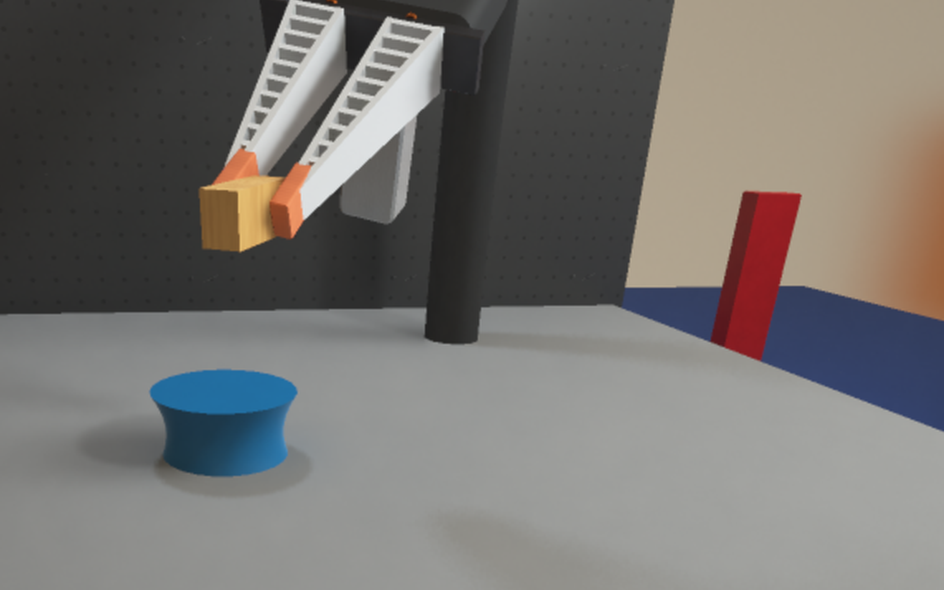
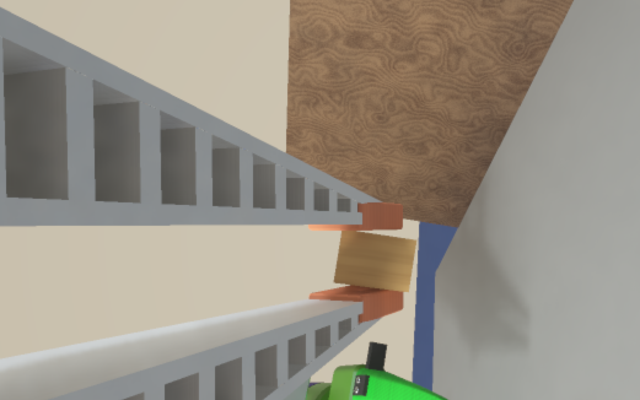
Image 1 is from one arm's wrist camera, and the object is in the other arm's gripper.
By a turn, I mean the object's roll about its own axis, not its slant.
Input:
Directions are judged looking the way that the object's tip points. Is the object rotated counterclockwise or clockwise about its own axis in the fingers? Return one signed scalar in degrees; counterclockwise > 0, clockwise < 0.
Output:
-9.0
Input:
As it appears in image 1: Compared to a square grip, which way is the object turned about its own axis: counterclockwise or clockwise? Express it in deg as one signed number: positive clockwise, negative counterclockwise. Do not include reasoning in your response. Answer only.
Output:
-9.0
